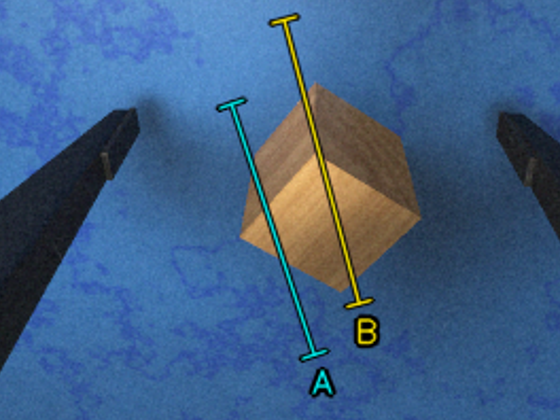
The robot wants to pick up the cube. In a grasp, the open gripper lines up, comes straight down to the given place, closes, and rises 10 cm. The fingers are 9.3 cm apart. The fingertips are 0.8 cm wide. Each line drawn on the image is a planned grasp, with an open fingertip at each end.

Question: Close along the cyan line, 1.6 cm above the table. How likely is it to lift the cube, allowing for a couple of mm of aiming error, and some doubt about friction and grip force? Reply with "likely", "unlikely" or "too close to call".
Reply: unlikely
